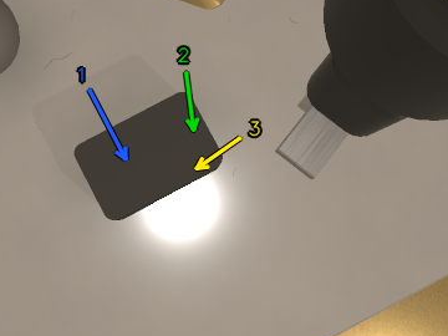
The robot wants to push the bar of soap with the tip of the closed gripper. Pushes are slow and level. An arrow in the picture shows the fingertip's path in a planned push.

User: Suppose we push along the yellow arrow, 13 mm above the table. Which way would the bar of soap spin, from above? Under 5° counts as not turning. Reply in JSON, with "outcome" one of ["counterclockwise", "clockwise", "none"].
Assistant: {"outcome": "clockwise"}
